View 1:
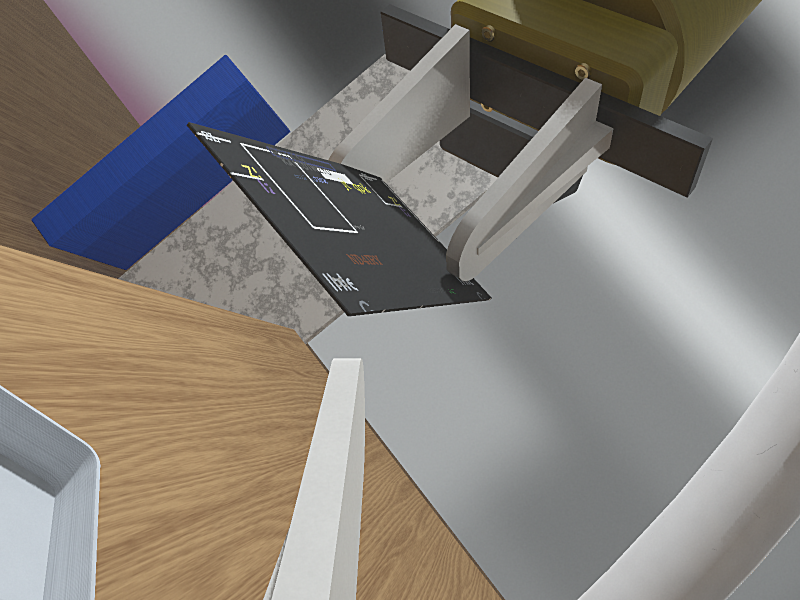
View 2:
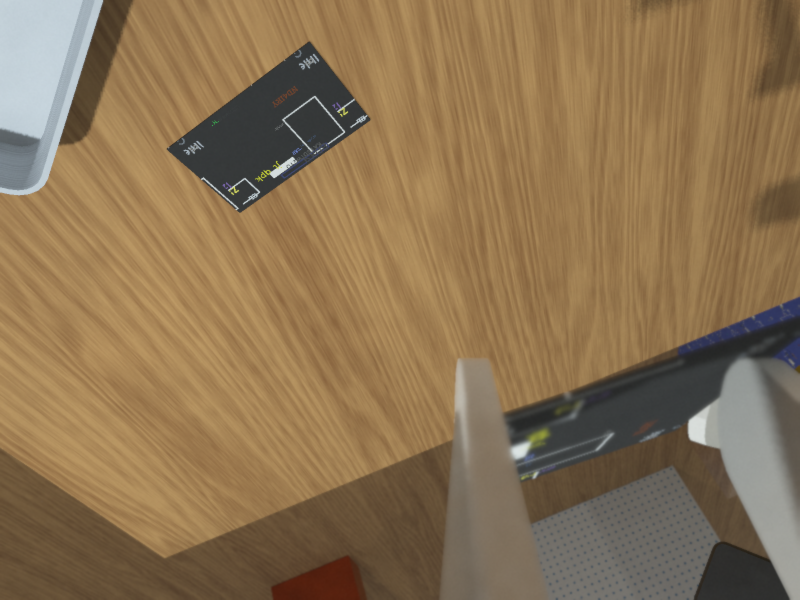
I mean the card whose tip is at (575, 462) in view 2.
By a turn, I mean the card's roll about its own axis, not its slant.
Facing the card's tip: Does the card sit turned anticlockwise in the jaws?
No
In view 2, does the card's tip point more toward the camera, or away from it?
Away
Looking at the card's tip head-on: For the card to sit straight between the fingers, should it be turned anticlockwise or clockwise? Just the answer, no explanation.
Anticlockwise
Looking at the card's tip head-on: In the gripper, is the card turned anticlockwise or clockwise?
Clockwise
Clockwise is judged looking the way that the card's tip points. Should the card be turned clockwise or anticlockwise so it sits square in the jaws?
Clockwise
